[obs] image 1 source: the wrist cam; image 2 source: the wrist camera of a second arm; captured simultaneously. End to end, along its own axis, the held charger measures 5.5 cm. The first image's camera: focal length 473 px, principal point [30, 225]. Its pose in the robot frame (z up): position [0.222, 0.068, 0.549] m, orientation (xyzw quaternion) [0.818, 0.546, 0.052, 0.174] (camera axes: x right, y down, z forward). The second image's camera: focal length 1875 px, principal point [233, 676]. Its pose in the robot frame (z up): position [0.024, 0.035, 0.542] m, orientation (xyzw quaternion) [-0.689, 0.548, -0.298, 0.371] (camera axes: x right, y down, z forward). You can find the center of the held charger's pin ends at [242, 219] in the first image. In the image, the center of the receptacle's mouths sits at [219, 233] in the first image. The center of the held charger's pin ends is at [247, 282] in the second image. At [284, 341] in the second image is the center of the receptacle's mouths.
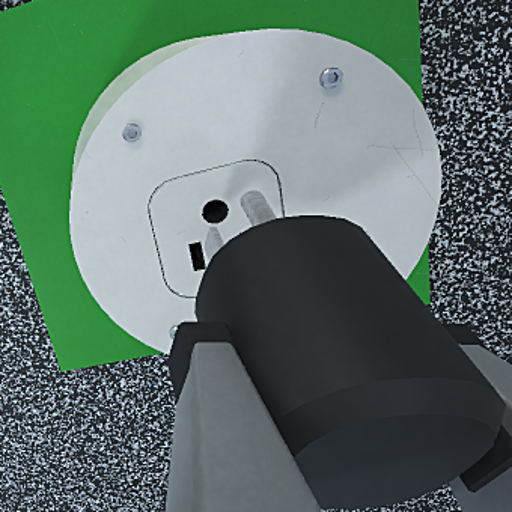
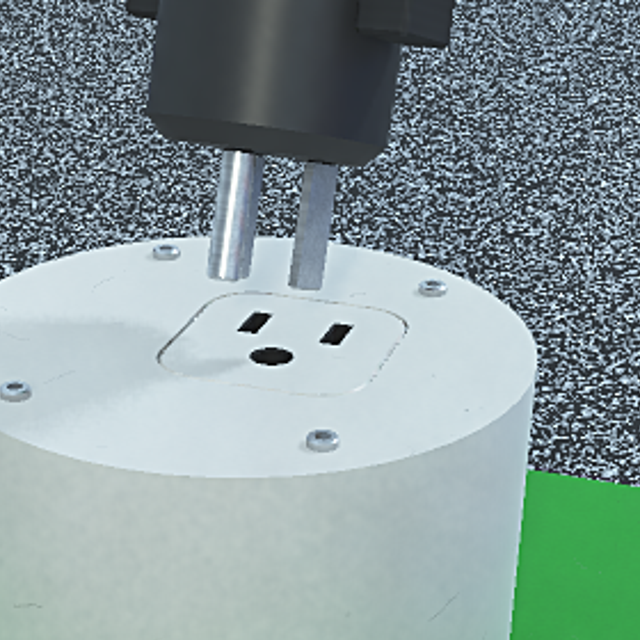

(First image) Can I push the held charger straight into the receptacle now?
Not yet. Swing the held charger's tail end 5° left and 19° up in the image, pivoting on its tip. Turn it 17° counterclockwise, as seen from its tail end. Shift the held charger 1 mm left and 8 mm down in the image. Then push it straight in.

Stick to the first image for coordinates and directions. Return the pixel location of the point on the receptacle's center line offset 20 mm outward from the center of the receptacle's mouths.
[244, 266]

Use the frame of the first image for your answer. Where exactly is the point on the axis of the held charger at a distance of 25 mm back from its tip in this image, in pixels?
[287, 303]

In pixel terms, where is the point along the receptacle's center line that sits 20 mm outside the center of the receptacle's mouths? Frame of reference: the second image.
[287, 208]

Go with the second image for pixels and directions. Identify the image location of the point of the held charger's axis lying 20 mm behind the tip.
[267, 135]

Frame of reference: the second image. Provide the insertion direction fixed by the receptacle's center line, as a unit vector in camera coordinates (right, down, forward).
[0.00, 0.84, 0.55]

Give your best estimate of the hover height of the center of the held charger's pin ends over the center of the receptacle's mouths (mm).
11

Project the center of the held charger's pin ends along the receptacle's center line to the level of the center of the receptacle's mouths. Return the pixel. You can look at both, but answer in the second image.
[246, 356]

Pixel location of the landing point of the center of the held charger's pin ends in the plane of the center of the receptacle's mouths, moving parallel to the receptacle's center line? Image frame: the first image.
[228, 204]
